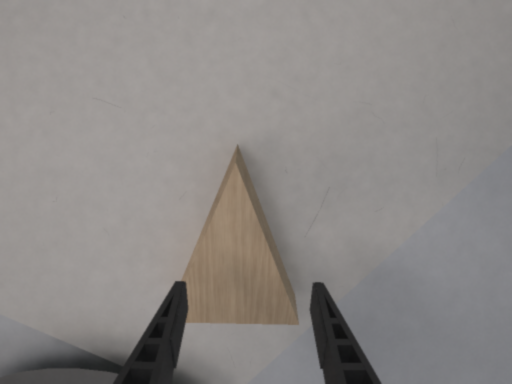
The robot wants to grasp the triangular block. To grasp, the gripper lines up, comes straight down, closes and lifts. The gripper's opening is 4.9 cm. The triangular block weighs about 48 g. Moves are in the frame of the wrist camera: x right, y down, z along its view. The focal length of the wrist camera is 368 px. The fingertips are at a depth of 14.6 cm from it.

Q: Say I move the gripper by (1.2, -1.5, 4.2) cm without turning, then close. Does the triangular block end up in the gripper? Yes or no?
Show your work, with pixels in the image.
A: Open fingertips: (226, 242) and (322, 243)
Their height above the table: 1.4 cm
Way in: a finger hits the triangular block at (224, 264).
Answer: No

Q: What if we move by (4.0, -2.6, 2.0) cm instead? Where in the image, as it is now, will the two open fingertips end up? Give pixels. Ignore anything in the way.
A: (284, 224) and (393, 225)

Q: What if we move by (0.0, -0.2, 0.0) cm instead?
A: (187, 290) and (310, 291)

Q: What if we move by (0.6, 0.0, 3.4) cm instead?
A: (211, 275) and (311, 276)

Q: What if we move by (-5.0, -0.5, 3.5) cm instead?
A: (98, 265) and (198, 266)

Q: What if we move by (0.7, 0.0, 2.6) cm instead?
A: (212, 279) and (316, 280)
